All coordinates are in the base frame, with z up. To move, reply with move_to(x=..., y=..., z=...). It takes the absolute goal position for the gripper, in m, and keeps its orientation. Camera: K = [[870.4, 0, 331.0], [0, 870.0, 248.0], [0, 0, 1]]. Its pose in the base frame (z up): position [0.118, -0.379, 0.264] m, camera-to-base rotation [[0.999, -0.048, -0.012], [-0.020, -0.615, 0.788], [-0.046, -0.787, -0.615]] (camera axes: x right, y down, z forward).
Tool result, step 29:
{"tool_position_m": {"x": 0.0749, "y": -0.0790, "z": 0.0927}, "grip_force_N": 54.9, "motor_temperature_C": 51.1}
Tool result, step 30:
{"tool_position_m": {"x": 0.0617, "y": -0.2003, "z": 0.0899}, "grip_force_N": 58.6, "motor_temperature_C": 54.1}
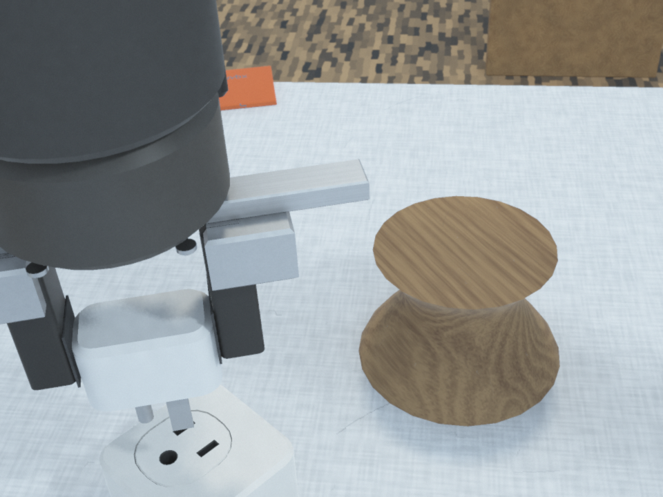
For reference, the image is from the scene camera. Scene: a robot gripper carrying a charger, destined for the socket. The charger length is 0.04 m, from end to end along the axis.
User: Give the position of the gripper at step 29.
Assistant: {"x": 0.0749, "y": -0.0790, "z": 0.0927}
